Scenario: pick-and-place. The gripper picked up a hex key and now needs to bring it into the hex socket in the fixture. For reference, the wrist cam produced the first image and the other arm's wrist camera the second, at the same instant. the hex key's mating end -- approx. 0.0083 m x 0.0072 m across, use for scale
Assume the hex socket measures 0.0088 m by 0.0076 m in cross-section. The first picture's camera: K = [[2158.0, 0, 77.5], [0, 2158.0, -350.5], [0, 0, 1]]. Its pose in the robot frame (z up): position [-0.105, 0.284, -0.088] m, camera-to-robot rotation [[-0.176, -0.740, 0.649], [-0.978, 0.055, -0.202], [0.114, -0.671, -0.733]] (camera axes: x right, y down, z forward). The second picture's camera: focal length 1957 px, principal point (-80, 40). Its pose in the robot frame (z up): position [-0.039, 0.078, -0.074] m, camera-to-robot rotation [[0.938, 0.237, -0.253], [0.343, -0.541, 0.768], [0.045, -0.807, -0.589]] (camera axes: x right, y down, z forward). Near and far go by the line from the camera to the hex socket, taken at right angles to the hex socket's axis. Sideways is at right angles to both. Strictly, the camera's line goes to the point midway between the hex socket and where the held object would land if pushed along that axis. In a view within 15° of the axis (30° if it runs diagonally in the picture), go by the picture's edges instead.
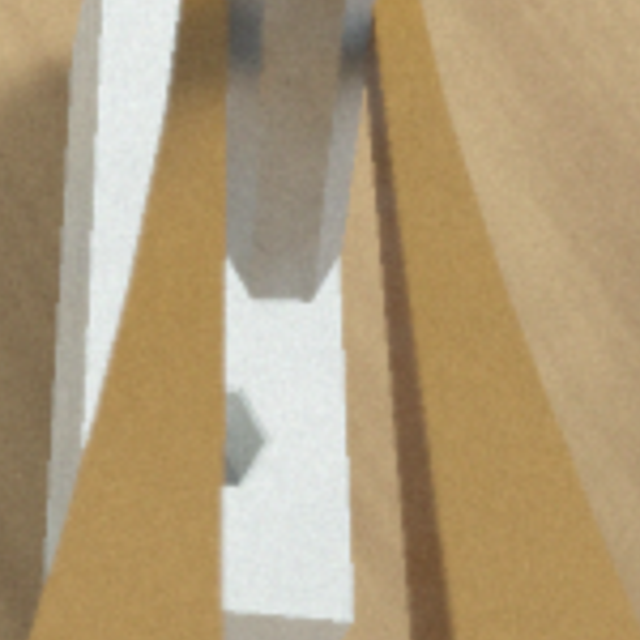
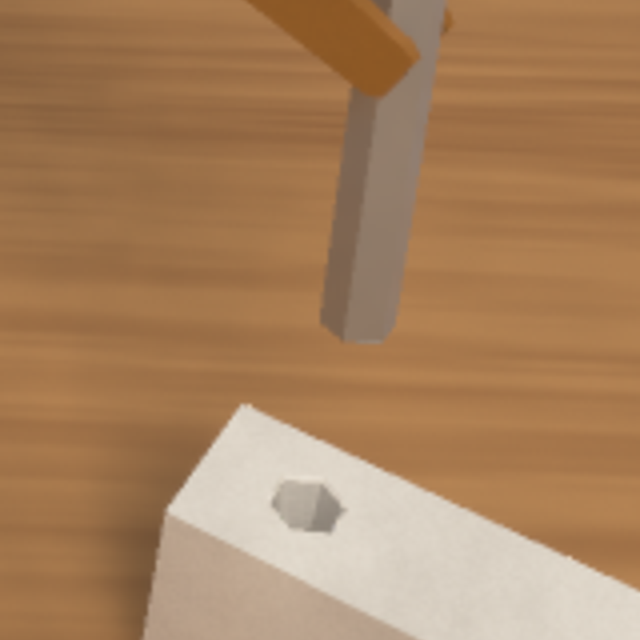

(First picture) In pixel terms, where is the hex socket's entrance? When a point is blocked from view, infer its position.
(211, 434)
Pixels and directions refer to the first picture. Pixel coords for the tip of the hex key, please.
(281, 252)
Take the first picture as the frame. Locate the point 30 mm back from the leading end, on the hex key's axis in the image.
(294, 65)
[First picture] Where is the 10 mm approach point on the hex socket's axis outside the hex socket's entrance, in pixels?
(232, 381)
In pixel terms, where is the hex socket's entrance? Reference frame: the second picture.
(307, 503)
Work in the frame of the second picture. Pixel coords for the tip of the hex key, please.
(356, 327)
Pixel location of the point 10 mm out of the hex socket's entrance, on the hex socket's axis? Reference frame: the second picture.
(321, 445)
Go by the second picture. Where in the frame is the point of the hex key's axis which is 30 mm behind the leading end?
(392, 81)
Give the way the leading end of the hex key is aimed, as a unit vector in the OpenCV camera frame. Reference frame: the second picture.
[-0.03, 0.91, 0.42]
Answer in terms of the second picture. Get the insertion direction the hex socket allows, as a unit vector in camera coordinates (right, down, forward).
[-0.05, 0.81, 0.59]
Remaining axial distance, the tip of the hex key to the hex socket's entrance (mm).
30 mm
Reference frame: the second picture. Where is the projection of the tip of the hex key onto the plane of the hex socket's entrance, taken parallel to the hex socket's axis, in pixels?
(312, 507)
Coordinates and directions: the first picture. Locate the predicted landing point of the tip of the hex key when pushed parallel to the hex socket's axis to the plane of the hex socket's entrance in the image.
(213, 425)
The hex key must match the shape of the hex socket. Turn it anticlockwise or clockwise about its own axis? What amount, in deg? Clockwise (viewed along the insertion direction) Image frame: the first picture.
0°
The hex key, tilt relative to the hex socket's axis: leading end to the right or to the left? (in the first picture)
Right
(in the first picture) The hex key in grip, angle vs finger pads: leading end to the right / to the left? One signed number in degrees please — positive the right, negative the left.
0
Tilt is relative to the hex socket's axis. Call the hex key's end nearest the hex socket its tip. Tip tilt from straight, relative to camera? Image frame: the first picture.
10° away from the camera.
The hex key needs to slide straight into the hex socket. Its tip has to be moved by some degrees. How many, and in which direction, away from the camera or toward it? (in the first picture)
10 degrees, toward the camera.
